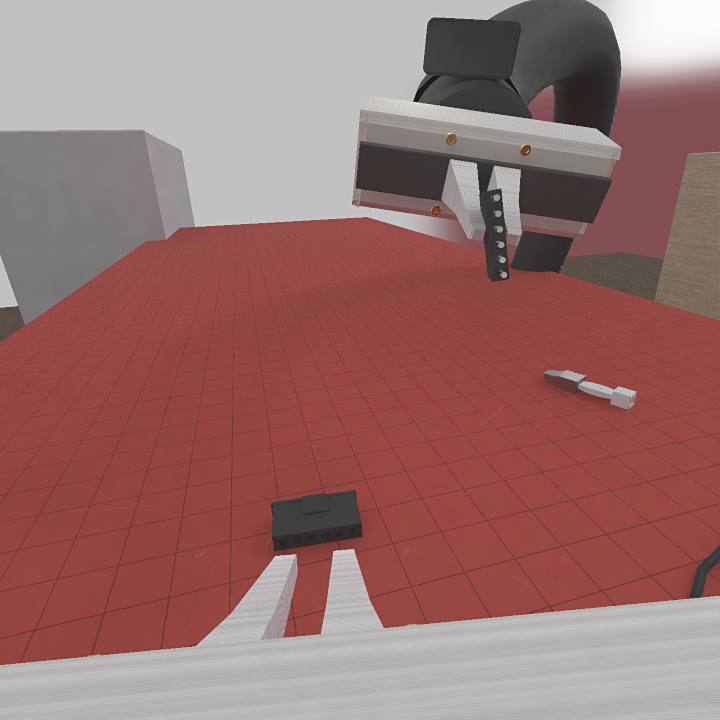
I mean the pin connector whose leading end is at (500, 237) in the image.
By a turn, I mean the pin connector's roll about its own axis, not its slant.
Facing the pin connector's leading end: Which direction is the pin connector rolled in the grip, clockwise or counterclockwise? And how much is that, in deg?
Counterclockwise, 19 degrees
